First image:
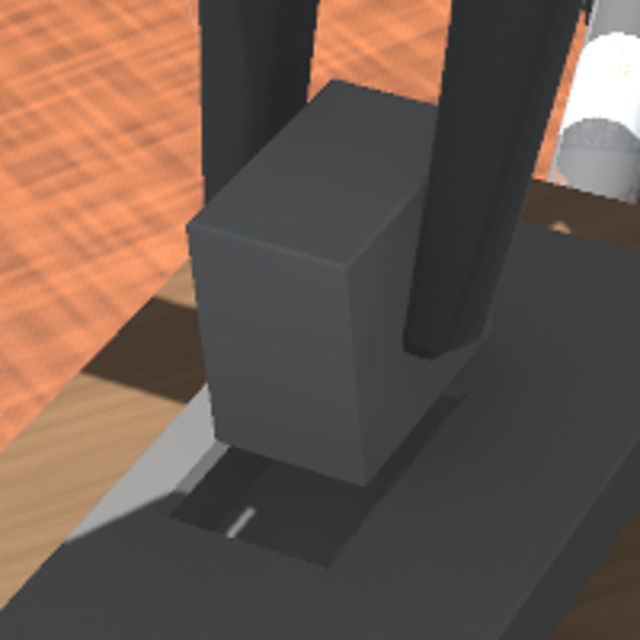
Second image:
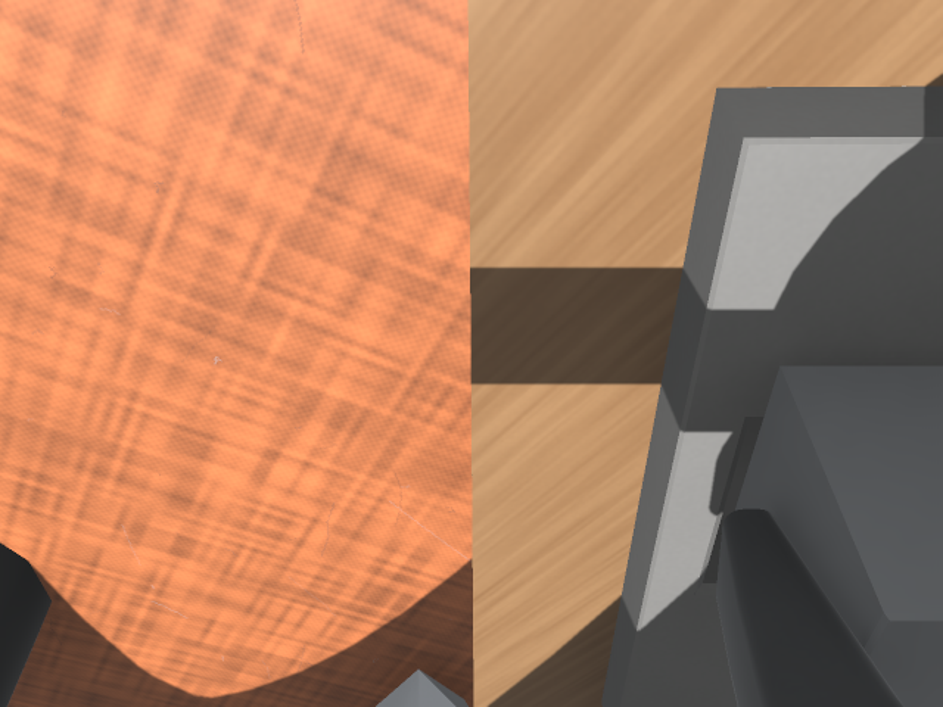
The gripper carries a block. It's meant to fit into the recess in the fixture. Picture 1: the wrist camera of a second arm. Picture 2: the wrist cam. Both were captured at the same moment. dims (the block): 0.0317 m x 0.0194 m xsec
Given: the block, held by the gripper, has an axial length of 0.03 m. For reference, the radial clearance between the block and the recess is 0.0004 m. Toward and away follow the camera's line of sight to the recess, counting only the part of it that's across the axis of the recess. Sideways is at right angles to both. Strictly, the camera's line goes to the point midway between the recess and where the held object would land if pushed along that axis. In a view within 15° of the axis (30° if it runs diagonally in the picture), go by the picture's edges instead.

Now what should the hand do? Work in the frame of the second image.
Move the block 4.7 mm left and 9.5 mm farther from the camera. Then push it straight in.
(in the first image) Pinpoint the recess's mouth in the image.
(316, 449)
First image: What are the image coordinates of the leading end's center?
(357, 387)
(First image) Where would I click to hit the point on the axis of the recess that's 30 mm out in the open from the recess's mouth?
(293, 229)
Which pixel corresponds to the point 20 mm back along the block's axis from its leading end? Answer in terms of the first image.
(345, 244)
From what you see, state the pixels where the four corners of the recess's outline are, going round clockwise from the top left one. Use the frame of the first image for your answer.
(308, 348), (458, 391), (324, 559), (166, 509)
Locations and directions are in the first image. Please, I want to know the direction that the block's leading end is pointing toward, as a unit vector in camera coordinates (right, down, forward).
[0.01, 0.69, 0.72]
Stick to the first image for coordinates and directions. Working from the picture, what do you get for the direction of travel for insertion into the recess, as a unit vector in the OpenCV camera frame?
[0.01, 0.69, 0.72]
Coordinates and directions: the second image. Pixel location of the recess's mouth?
(806, 514)
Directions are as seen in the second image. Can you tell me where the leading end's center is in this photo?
(830, 465)
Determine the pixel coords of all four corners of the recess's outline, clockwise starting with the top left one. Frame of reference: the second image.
(753, 423), (930, 423), (849, 589), (704, 590)
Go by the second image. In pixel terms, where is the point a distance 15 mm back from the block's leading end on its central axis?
(877, 574)
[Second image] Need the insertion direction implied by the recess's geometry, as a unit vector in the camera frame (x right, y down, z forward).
[0.00, -0.65, 0.76]
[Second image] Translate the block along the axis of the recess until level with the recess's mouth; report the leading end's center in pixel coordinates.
(826, 457)
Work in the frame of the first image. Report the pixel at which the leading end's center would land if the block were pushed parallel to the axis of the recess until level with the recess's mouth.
(358, 396)
